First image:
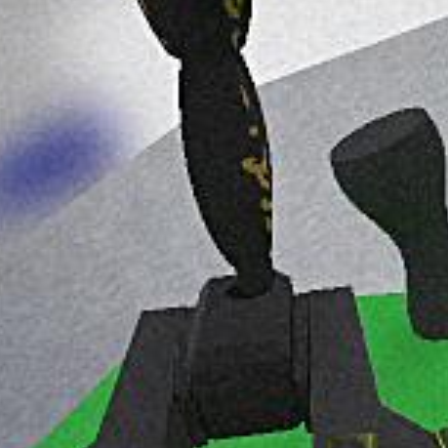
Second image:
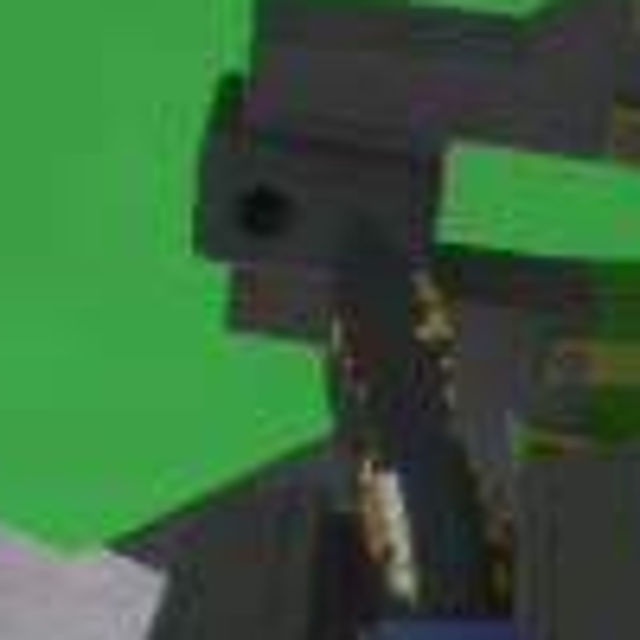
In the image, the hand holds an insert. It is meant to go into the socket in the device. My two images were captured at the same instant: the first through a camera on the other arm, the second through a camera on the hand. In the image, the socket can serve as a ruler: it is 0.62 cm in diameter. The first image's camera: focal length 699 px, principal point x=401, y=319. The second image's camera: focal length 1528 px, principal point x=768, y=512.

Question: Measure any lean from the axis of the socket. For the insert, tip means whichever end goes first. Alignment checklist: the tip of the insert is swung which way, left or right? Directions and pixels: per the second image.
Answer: left
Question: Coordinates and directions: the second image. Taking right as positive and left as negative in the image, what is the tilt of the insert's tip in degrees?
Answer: -9.8°
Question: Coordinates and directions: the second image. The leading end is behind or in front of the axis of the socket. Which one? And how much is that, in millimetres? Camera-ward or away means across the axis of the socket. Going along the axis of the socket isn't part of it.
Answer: In front, 3.7 mm
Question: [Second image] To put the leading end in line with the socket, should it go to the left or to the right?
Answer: Left
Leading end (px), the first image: x=258, y=287
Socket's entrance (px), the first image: x=245, y=288
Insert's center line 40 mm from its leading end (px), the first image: x=199, y=10
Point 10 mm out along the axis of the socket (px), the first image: x=233, y=234
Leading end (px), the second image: x=357, y=231
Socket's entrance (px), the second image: x=264, y=214
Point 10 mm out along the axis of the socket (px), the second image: x=254, y=268
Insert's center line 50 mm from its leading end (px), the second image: x=433, y=571
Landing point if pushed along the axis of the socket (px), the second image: x=360, y=203
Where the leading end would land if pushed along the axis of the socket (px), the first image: x=265, y=317
